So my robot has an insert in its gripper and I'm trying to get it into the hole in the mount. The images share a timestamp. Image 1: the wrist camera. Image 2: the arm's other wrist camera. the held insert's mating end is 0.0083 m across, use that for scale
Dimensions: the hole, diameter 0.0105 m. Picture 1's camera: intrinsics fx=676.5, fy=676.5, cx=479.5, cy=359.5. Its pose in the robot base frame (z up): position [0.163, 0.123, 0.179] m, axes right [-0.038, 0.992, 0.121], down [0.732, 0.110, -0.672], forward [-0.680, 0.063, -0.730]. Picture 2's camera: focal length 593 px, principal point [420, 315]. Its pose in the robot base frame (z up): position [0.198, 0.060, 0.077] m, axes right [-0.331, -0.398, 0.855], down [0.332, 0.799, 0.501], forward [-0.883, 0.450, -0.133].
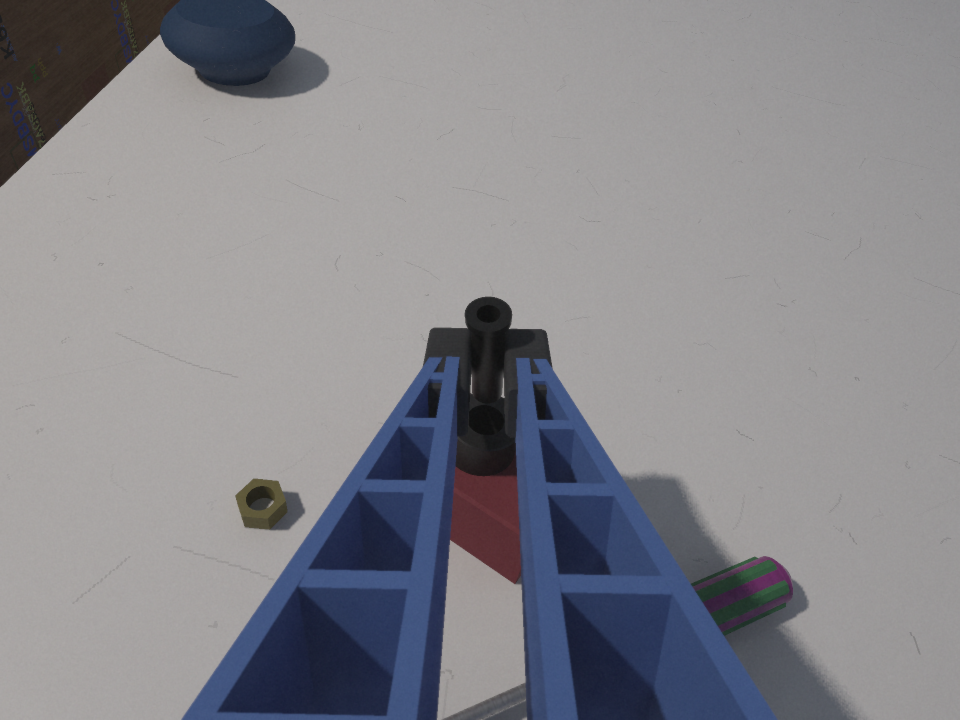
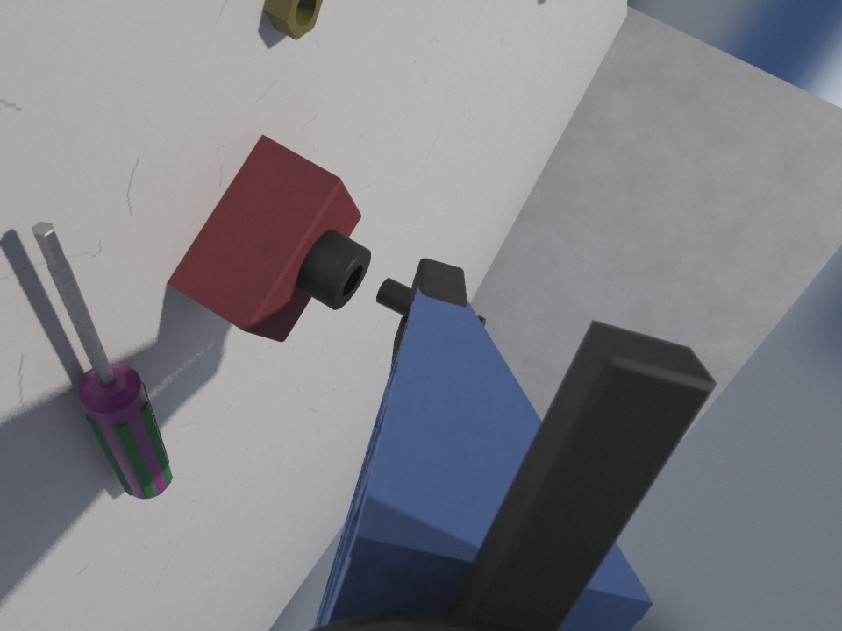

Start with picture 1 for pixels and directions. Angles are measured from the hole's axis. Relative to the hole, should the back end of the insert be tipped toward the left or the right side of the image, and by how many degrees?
Toward the right side, 6 degrees
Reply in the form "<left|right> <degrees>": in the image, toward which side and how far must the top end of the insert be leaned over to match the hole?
right 6
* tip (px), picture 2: [383, 290]
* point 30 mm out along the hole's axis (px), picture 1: [501, 345]
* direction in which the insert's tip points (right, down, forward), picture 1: [0.00, 0.62, 0.78]
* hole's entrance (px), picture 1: [485, 419]
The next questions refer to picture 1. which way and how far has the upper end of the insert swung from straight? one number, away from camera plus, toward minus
-5°
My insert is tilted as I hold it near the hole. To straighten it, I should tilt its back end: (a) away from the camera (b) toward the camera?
a
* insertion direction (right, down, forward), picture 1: [-0.12, 0.67, 0.73]
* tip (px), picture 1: [487, 390]
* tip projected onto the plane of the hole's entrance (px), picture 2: [358, 275]
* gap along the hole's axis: 0.9 cm
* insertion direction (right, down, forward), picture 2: [-0.86, -0.50, 0.13]
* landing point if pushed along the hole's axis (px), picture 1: [483, 411]
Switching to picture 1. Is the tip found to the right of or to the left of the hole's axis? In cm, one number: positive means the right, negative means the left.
-0.1
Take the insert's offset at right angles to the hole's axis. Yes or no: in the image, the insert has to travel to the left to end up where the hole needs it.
No
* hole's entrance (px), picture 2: [352, 280]
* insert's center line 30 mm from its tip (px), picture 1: [488, 316]
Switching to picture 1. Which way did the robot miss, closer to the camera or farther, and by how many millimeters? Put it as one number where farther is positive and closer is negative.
+3 mm
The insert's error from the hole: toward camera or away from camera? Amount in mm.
Away from camera, 3 mm.
